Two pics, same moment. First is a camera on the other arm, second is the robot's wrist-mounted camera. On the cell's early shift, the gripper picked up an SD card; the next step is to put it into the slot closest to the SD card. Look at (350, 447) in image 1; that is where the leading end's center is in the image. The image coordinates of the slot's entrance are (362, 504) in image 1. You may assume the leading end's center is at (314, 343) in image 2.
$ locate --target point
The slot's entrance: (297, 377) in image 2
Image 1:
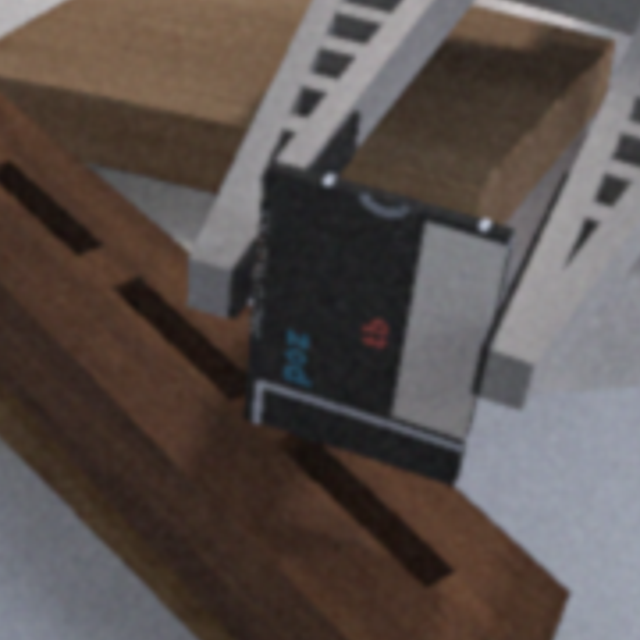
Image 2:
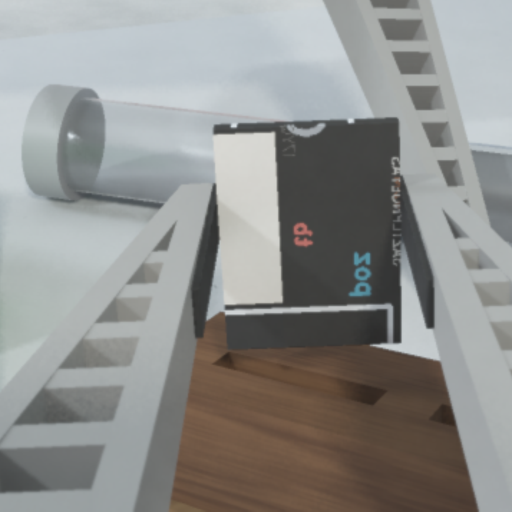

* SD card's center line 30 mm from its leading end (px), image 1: (385, 214)
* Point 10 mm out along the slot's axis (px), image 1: (373, 437)
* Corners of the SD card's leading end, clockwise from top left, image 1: (250, 408), (459, 476), (453, 488), (243, 420)
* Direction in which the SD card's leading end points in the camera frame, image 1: [-0.10, 0.61, 0.79]
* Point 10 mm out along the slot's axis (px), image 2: (294, 313)
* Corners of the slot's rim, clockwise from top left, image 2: (211, 364), (228, 351), (387, 390), (373, 405)
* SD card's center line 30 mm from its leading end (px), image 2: (306, 137)
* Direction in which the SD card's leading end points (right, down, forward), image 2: [0.04, 0.95, 0.32]
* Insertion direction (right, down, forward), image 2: [0.04, 0.95, 0.31]
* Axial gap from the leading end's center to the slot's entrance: 6.0 mm
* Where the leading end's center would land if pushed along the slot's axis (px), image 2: (316, 382)
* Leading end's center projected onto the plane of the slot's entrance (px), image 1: (344, 486)
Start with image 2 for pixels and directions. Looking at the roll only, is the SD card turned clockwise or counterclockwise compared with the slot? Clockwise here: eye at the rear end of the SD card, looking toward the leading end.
Counterclockwise
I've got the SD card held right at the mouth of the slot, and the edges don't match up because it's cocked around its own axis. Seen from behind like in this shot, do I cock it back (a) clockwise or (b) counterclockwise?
a
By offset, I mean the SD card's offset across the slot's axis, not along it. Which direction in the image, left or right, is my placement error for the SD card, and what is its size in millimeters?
Right, 2.6 mm
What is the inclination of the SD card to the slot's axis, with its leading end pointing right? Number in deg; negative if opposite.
0
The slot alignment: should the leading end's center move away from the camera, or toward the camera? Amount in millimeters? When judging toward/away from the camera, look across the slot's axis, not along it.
Away, 1.7 mm
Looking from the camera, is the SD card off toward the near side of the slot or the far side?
Near side
